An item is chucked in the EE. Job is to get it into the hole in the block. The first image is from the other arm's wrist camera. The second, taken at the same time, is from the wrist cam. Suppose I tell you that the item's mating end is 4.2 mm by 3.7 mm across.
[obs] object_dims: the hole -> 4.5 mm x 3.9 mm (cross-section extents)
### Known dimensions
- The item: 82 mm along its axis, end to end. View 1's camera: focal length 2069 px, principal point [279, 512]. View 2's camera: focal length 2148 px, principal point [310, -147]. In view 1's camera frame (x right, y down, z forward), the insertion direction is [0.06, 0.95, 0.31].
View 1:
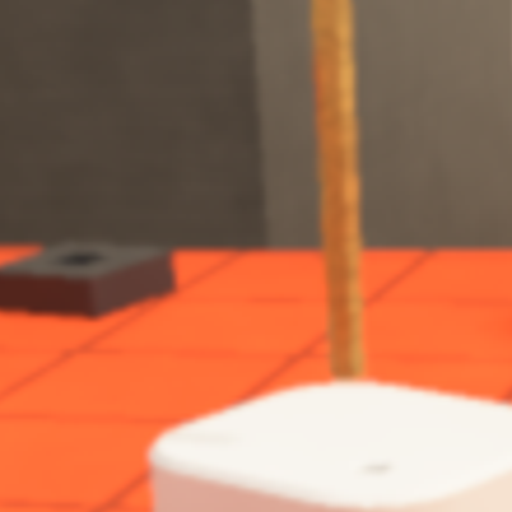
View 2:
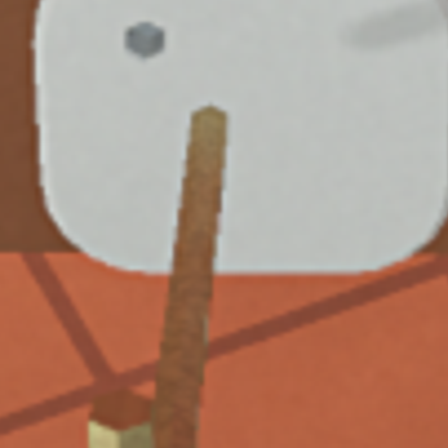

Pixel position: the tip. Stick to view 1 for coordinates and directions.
[347, 377]
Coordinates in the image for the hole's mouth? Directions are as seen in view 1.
[372, 467]
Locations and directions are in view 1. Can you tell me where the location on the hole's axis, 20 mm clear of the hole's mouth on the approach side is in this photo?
[363, 292]
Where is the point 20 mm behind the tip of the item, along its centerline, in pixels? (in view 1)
[339, 204]
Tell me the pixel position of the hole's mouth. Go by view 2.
[146, 41]
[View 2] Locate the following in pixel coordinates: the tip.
[210, 121]
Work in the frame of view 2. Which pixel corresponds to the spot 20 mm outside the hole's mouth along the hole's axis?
[131, 146]
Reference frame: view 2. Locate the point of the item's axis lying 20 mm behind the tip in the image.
[196, 235]
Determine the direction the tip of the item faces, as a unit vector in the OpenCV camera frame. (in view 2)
[0.02, -0.41, 0.91]
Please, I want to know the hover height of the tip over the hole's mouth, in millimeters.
9
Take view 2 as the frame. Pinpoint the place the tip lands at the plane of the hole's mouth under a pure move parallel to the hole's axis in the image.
[213, 77]
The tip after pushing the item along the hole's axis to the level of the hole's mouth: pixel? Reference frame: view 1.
[351, 448]
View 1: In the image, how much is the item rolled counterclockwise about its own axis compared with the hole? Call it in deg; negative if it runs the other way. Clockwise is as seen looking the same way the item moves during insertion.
0
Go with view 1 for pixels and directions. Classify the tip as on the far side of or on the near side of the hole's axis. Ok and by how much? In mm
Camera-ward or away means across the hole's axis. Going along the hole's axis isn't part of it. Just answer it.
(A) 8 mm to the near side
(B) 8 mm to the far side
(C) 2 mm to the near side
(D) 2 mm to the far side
B
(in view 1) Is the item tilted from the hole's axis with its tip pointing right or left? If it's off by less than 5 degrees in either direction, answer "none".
none
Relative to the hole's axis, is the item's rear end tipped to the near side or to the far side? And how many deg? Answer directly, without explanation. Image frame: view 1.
1 degree to the near side
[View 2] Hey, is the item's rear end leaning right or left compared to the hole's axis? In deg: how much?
1 degree left
